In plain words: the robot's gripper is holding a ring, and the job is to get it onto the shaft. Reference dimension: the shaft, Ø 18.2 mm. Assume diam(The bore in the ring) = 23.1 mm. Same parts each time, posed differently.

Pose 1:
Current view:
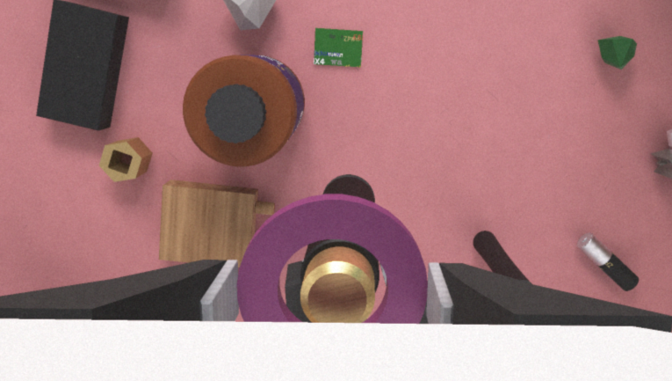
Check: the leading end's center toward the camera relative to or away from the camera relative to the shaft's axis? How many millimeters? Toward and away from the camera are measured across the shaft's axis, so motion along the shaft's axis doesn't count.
toward, 9.5 mm
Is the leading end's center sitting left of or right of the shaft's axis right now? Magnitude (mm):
left, 1.4 mm
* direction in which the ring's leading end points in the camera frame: [-0.05, -0.24, 0.97]

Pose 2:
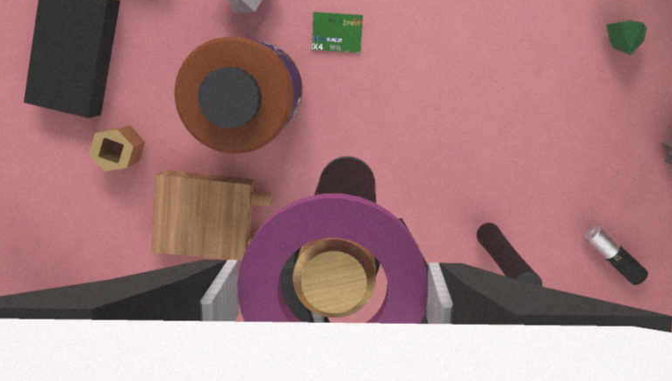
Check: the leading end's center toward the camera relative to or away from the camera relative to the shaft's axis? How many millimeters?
0.0 mm
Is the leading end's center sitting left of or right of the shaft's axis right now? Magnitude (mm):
0.0 mm
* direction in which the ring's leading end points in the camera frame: [-0.01, -0.19, 0.98]

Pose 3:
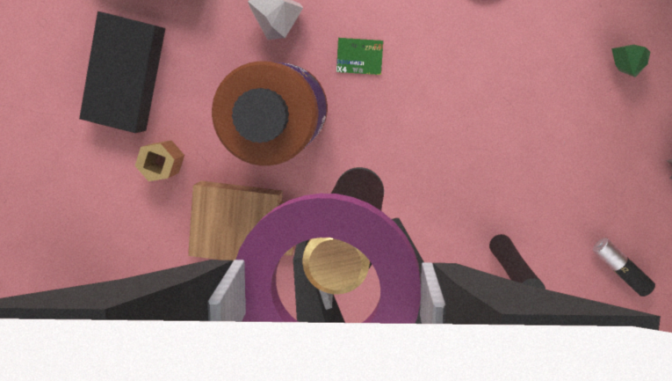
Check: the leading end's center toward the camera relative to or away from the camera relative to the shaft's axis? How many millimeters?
toward, 6.3 mm
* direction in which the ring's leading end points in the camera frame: [0.08, -0.19, 0.98]
